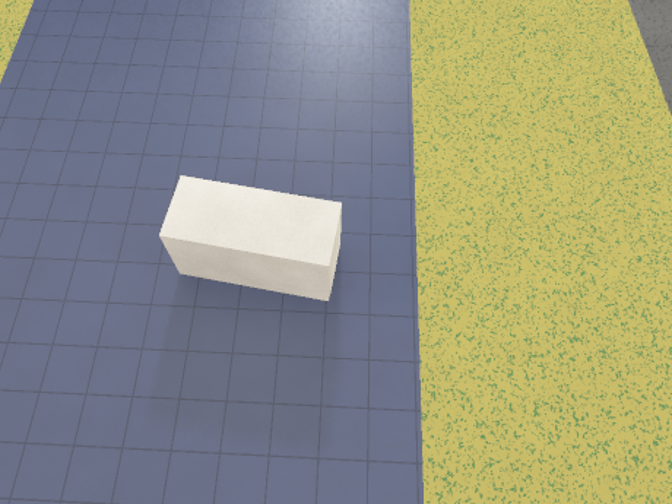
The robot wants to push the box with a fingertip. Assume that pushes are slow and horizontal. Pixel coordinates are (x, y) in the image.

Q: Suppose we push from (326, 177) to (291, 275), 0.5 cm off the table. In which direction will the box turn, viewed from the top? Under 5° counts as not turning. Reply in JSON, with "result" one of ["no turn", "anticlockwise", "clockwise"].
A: {"result": "clockwise"}
